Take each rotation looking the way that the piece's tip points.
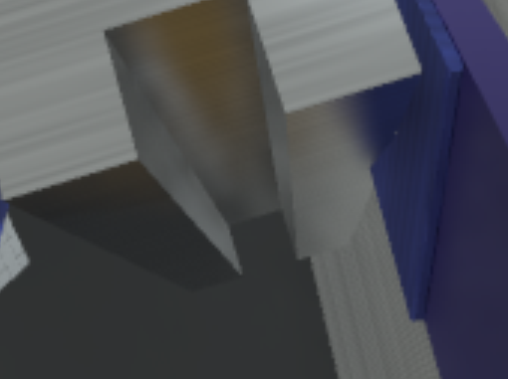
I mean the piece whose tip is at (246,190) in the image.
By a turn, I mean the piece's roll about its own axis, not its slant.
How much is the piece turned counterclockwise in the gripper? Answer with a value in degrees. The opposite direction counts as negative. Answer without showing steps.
16.0
